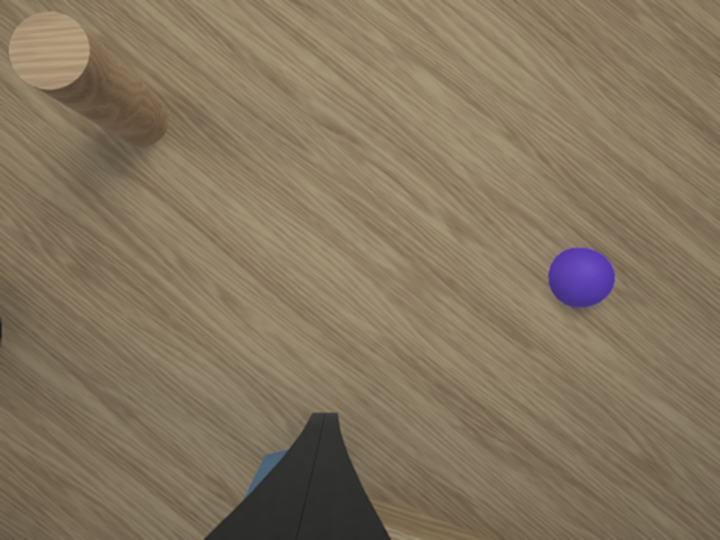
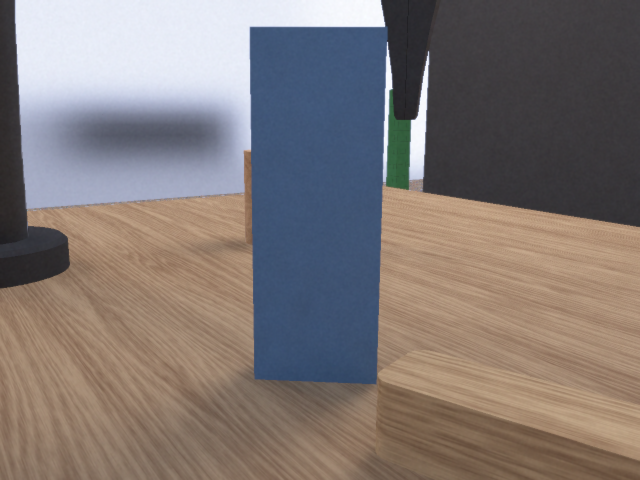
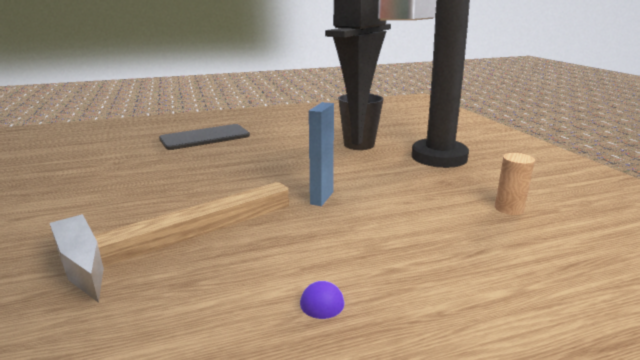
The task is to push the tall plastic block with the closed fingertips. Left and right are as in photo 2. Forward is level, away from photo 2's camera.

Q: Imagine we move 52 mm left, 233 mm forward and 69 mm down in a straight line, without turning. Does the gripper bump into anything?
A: No.
